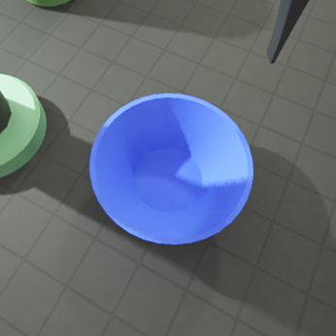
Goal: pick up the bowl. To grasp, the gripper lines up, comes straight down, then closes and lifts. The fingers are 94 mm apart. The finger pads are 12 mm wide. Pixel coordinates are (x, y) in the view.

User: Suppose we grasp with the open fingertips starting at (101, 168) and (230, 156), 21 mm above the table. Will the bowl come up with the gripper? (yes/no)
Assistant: no
